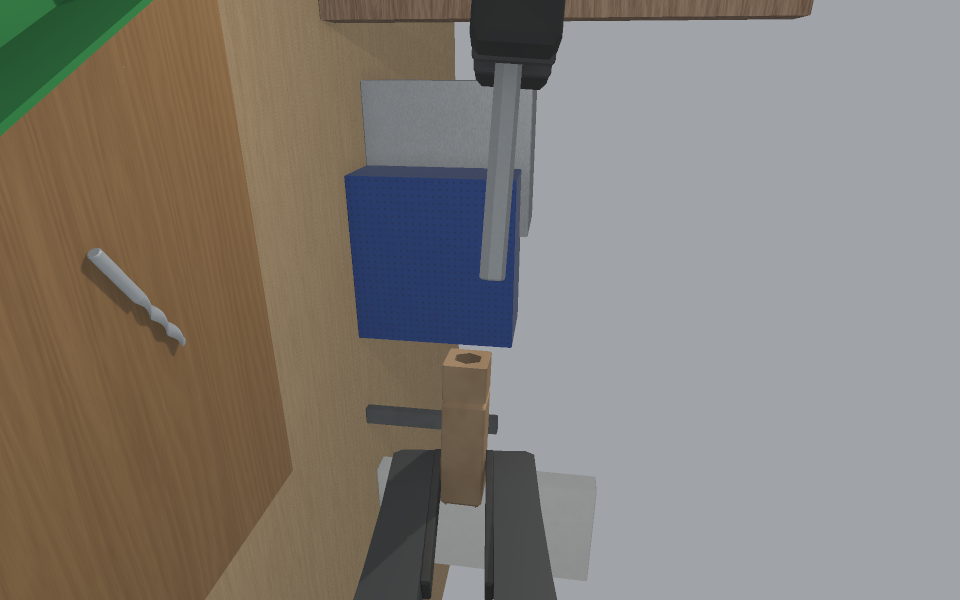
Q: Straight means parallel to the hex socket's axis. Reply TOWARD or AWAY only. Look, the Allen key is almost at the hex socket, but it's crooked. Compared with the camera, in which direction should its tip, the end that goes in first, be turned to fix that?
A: AWAY

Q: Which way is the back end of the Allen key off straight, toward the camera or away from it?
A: Away from the camera, by 9°.

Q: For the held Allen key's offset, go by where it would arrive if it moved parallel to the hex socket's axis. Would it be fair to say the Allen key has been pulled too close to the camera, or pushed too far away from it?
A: pushed

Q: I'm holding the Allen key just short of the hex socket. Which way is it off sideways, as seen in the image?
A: Right.

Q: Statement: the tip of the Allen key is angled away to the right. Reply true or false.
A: false

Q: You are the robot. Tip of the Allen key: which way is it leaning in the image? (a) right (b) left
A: b

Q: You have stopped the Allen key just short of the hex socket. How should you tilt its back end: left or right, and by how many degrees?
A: Left, 2°
